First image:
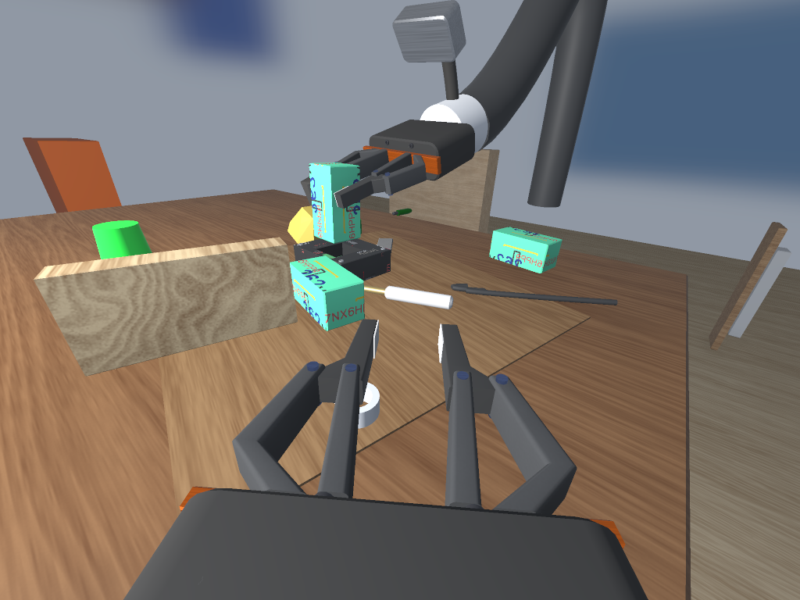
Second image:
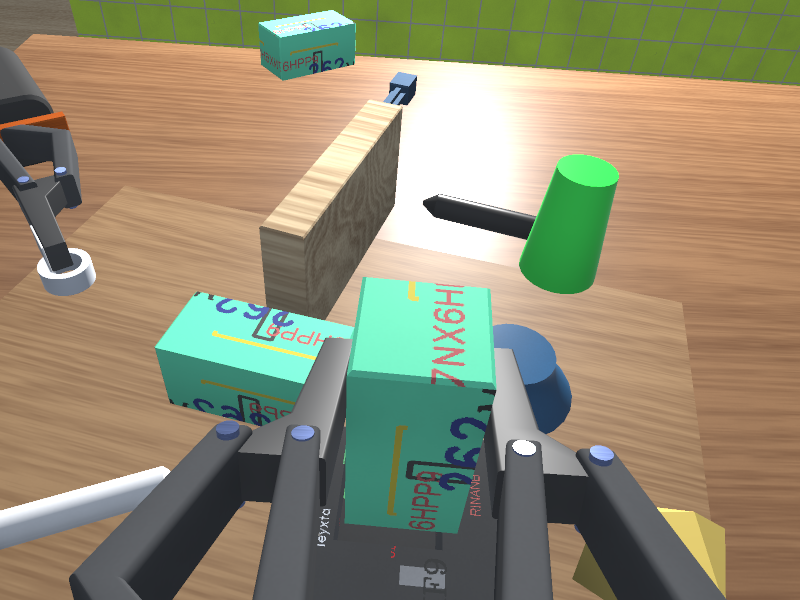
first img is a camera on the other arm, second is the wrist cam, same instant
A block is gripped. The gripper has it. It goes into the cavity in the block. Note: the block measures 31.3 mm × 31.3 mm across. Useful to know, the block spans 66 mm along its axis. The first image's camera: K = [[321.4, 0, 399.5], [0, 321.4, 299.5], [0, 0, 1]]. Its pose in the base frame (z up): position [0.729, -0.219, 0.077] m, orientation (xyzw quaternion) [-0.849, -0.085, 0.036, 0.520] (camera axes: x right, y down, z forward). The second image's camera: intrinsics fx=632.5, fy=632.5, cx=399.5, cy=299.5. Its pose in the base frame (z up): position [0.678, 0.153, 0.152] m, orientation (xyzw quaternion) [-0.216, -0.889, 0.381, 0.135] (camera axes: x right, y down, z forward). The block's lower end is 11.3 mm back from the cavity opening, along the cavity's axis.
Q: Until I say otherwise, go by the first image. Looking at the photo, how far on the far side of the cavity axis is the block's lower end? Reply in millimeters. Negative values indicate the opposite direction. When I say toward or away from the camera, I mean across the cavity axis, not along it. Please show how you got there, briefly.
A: The first image: lower end at [337, 237], cavity at [339, 249]
The second image: lower end at [404, 480], cavity at [391, 495]
Let g be the gap along the axis, d the offset away from the first image's camera, and s the offset to the right in the first image
s ≈ -0.8 mm
In the first image it looks 11.7 mm out along the axis: 0.95 g + 0.31 d = 11.7
In the second image it looks 3.0 mm across the axis (right is positive): 0.83 d - 0.55 s = 3.0
Solving: g = 11.3 mm, d = 3.1 mm
=> 3.1
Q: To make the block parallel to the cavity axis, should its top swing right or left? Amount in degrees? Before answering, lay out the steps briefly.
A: Lower end at [337, 237]
50 mm back along its center line: [335, 183]
If it were straight, that would be at [334, 183]
The difference has a component of 1.1 px right
At about 1.13 px/mm, that's 1.1 / 1.13 = 1.0 mm
Its top leans asin(1.0 / 50) = 1° that way, so its lower end points left
=> 1° left
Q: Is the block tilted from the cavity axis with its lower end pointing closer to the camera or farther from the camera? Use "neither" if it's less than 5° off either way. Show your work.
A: If it were straight, the block would be seen about 74° from end-on
It's seen about 74° from end-on
Its top leans 74 - 74 = 0°
=> neither
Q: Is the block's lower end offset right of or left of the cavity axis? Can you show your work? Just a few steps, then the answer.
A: Lower end at [337, 237], cavity at [339, 249]
Gap along the axis ≈ 11.3 mm
Pushed straight in, it lands at [338, 248]
Its miss has a component of 0.8 px left
Scale that way ≈ 1.04 px/mm
Offset = 0.8 / 1.04 = 0.8 mm
=> left
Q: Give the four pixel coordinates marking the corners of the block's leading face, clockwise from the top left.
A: [315, 236], [340, 231], [358, 238], [334, 243]
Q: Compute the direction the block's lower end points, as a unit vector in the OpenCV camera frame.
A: [-0.05, 0.89, 0.45]
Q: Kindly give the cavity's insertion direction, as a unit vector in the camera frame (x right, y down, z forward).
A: [-0.03, 0.89, 0.46]
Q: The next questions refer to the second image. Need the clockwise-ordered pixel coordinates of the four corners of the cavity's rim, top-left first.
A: [346, 447], [443, 456], [442, 550], [333, 539]
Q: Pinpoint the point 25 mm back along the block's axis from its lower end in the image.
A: [410, 431]
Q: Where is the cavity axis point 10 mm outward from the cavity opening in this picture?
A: [393, 478]
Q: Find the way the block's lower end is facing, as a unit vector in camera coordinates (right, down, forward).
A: [-0.07, 0.72, 0.69]
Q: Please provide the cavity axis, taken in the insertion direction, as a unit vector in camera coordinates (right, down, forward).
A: [-0.07, 0.74, 0.67]
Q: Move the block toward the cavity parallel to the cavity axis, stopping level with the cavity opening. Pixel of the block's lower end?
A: [401, 499]
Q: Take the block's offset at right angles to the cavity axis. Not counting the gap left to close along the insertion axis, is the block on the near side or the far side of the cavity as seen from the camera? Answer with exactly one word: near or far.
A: near
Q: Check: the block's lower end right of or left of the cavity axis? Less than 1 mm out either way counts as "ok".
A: right
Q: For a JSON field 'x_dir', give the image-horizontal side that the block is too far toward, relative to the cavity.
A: right
